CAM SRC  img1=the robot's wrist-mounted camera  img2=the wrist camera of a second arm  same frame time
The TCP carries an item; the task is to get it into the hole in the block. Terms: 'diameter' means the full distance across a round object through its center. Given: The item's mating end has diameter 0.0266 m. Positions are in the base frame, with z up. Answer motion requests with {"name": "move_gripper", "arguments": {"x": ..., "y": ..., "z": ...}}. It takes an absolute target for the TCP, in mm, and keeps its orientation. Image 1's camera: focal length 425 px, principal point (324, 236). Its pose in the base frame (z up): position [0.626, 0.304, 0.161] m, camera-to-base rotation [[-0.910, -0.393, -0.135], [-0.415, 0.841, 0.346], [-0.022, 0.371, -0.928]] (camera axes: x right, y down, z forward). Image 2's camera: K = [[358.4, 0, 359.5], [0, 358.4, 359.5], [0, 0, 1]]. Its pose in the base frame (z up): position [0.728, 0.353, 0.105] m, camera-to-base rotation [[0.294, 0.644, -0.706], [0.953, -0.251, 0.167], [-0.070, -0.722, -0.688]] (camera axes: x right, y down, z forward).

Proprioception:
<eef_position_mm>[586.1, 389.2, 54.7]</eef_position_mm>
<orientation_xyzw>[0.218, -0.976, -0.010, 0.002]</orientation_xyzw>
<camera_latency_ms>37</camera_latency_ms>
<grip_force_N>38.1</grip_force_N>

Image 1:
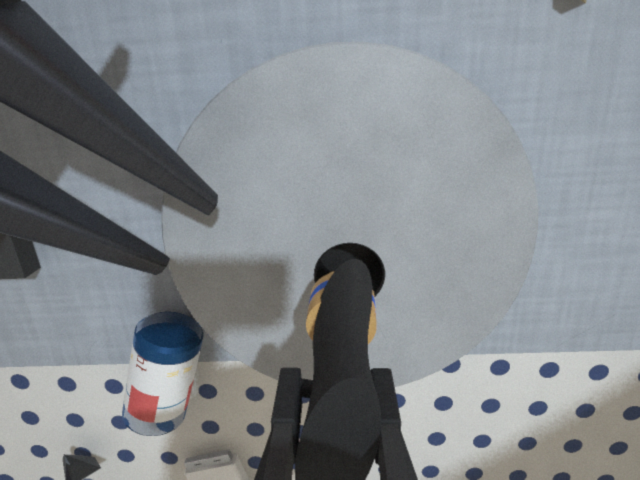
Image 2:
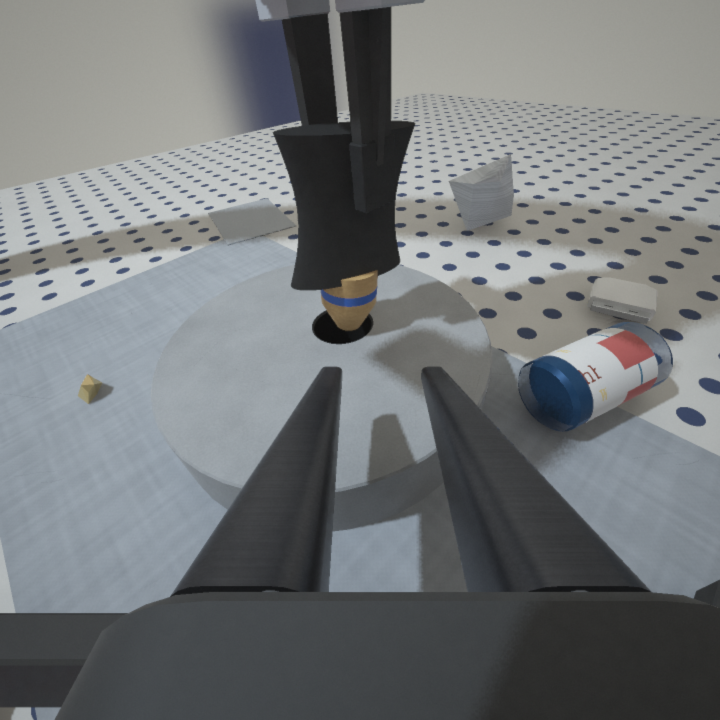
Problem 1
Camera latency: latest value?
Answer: 37 ms
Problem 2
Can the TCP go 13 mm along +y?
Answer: {"name": "move_gripper", "arguments": {"x": 586.1, "y": 402.2, "z": 54.7}}
